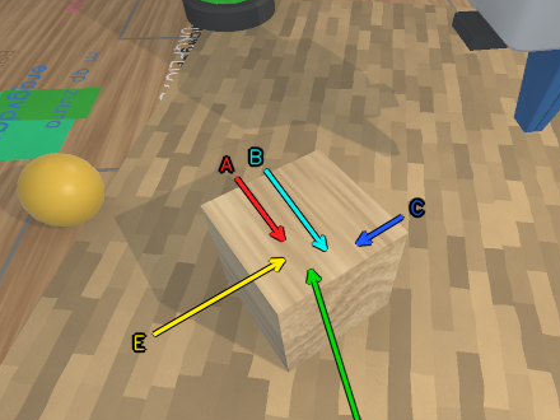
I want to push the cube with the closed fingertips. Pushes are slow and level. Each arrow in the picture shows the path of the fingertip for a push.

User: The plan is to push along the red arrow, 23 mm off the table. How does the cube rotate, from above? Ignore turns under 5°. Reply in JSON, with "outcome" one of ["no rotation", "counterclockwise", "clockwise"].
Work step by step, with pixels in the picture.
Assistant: The push goes from (237, 179) to (282, 239).
In the picture, it goes mostly down.
The center of mass is at (304, 259). Projected to the push's height, it's at (304, 268).
The push's line passes through the center of mass.
Pushing down, through the center of mass, slides it with almost no turn.
Answer: {"outcome": "no rotation"}
